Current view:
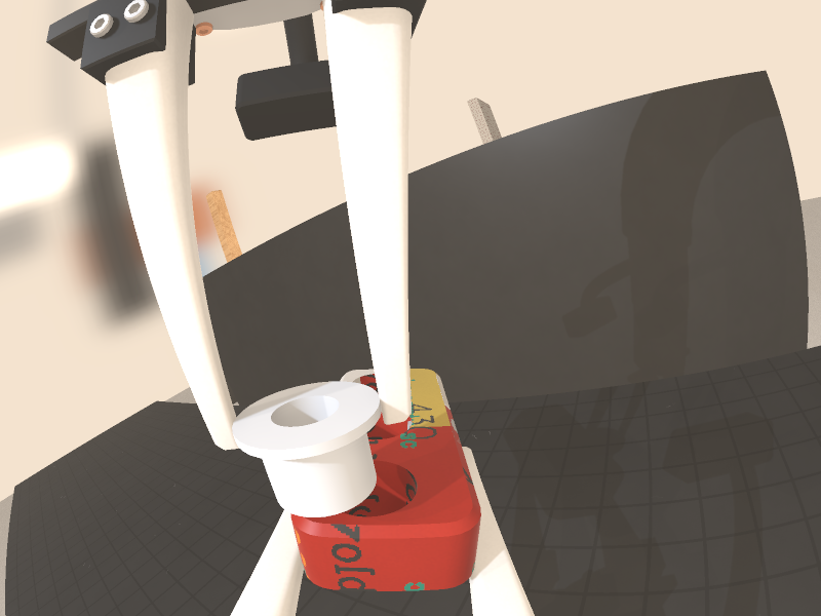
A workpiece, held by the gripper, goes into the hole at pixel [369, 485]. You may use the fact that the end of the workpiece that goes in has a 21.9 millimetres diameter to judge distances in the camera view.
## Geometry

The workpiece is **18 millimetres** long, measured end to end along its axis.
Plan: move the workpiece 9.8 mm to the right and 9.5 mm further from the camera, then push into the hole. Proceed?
No. Tilt the workpiece's tail end 7.6° to the right, pivoting on its leading end. Then make that move, and slide it straight in.
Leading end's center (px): [325, 484]
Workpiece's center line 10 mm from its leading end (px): [314, 444]
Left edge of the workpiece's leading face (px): [276, 491]
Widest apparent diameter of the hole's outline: 96 px
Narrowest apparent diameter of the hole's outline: 56 px
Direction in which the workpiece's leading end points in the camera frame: [0.14, 0.97, 0.18]
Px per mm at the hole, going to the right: 4.1
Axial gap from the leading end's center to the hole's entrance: 8.5 mm
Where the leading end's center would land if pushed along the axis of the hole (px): [330, 513]
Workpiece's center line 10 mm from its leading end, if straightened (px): [320, 444]
